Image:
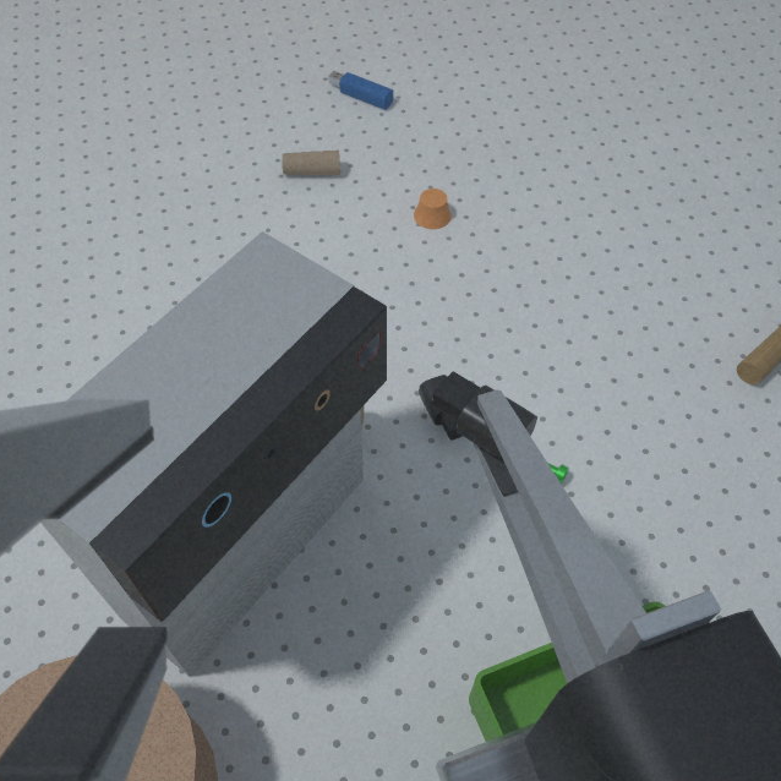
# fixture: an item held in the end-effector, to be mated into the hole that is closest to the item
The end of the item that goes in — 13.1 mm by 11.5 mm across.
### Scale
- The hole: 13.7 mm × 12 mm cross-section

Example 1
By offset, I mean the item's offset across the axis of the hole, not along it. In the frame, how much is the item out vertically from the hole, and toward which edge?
2.0 mm, toward the top edge
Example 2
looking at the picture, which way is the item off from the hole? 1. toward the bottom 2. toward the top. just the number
2
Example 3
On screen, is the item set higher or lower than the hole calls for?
higher
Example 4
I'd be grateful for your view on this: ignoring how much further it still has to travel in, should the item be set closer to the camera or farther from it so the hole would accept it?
farther
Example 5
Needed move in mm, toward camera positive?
-8.5 mm
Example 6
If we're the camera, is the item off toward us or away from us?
toward us
